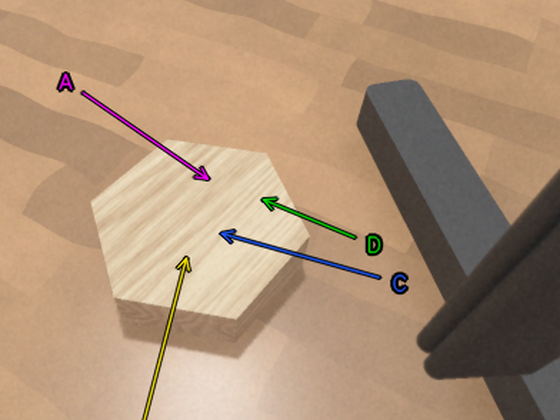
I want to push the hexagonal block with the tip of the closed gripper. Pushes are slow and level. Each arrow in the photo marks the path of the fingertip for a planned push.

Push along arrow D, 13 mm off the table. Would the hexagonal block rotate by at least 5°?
Yes.
